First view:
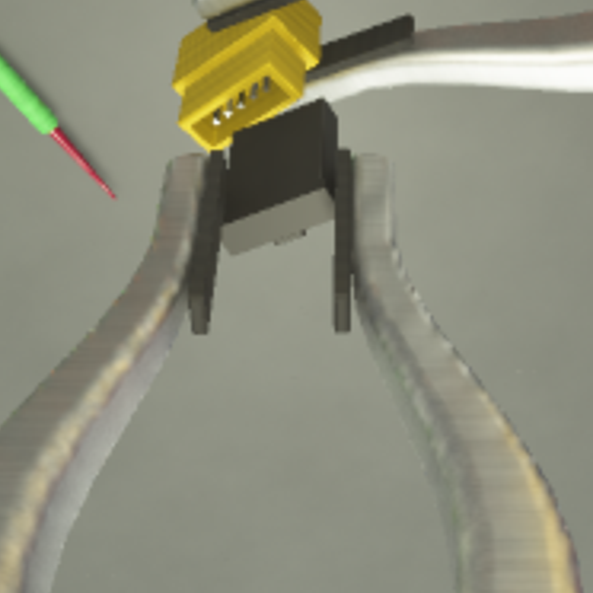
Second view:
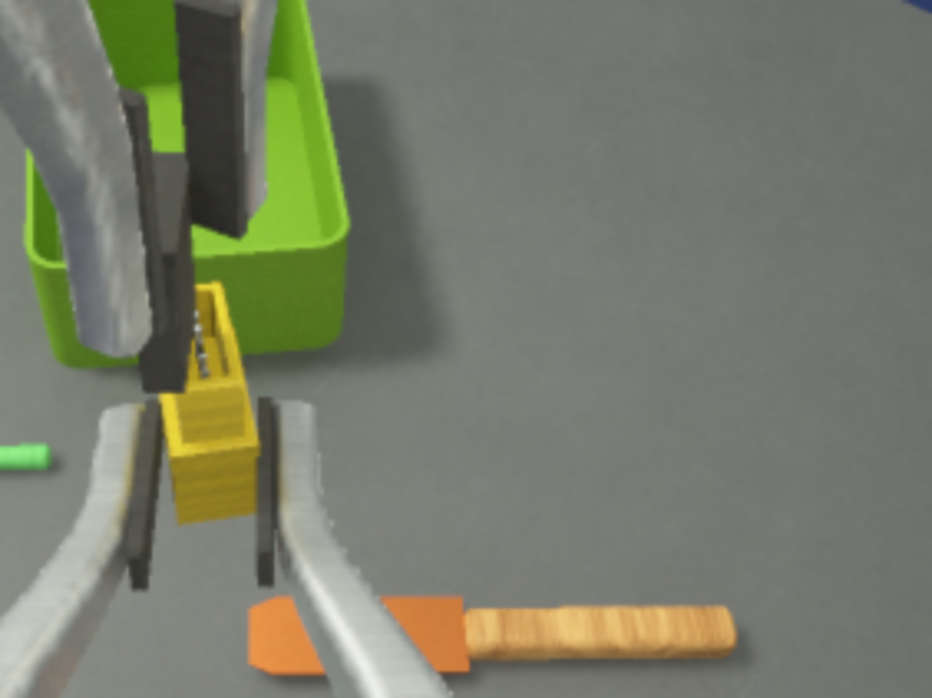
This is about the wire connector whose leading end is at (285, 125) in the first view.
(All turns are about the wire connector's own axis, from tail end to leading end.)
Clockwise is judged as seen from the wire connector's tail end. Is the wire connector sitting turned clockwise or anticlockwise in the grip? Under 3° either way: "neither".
Anticlockwise

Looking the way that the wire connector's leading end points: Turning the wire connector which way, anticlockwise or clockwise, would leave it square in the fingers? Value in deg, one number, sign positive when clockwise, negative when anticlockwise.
26

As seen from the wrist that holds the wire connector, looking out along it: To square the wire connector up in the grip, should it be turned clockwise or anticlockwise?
Clockwise

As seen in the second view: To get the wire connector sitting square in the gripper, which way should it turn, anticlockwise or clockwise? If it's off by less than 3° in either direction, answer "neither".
Clockwise
